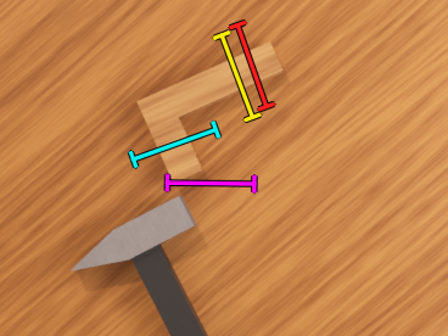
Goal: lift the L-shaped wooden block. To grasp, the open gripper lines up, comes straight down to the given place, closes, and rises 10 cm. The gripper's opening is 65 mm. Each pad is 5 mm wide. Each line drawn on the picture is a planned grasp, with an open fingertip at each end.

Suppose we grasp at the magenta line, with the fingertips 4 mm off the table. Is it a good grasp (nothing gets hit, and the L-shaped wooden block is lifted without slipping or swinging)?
No.
